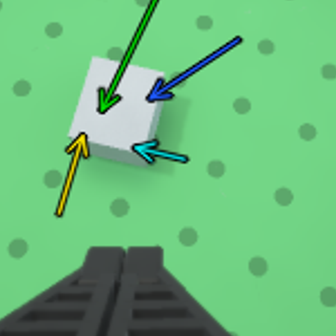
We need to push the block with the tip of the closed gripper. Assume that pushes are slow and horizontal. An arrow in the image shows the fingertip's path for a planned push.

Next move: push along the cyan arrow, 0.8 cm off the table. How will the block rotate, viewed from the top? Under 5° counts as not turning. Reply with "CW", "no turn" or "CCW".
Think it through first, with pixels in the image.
The push goes from (185, 159) to (136, 147).
In the image, it goes mostly left.
The center of mass is at (120, 113). Projected to the push's height, it's at (121, 117).
The push's line passes below the center of mass.
Pushing left, below the center of mass, turns it clockwise.
Answer: CW
